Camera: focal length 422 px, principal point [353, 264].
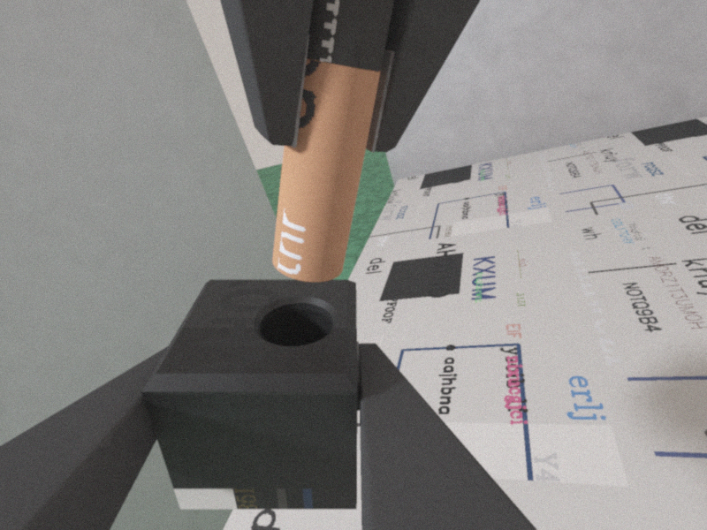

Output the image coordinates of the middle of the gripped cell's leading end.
[307, 265]
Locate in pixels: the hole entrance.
[296, 319]
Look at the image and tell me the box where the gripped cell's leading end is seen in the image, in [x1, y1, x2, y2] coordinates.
[272, 249, 342, 283]
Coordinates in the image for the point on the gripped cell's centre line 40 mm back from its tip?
[339, 48]
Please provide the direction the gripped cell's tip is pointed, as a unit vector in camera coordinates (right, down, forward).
[-0.18, 0.87, 0.46]
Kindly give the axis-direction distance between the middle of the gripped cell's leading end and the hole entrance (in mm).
14.4 mm
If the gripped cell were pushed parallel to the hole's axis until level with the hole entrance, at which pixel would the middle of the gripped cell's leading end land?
[311, 322]
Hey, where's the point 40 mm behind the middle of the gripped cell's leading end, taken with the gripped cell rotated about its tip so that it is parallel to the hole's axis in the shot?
[294, 43]
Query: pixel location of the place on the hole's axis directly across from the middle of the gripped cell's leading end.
[291, 262]
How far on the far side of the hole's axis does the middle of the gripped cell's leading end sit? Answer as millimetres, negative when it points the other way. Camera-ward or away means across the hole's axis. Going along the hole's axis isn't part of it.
-1.6
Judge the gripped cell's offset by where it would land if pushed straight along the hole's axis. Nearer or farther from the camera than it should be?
nearer
